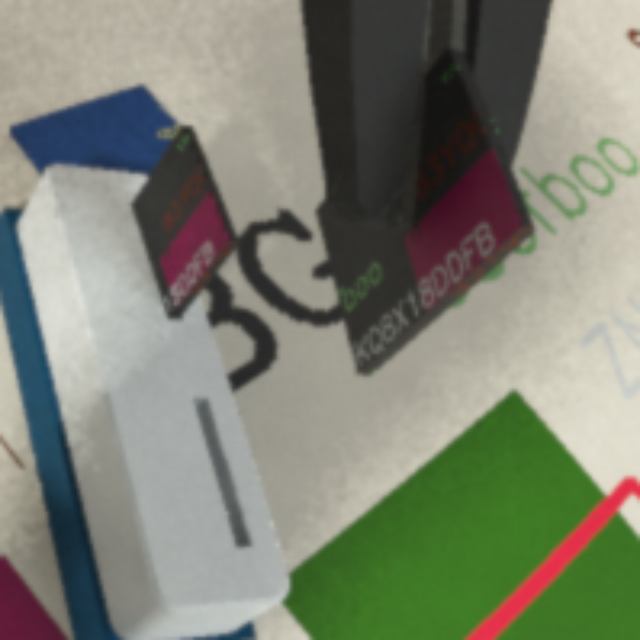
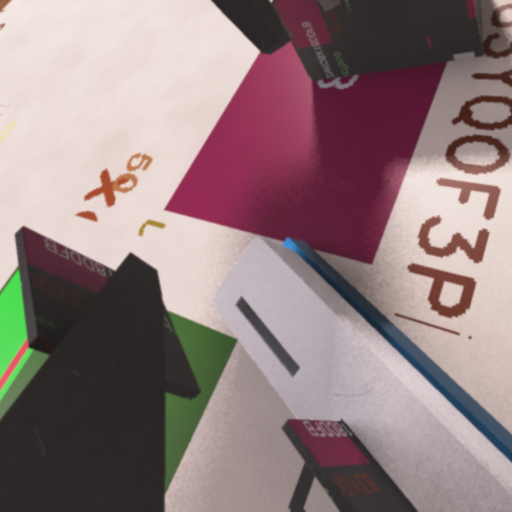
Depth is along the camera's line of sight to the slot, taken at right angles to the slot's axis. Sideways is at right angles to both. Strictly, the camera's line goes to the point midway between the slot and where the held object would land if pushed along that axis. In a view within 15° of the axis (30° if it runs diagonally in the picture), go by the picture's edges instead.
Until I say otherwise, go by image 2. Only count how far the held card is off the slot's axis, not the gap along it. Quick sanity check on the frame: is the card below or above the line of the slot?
Below
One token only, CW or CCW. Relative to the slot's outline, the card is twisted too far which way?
CW
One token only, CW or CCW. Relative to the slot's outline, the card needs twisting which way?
CCW
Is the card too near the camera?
Yes
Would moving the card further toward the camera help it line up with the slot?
No
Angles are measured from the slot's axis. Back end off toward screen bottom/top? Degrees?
Toward screen top, 8°
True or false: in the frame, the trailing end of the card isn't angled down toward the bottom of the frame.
True
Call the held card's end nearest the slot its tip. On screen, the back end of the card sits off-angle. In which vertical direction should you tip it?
Down
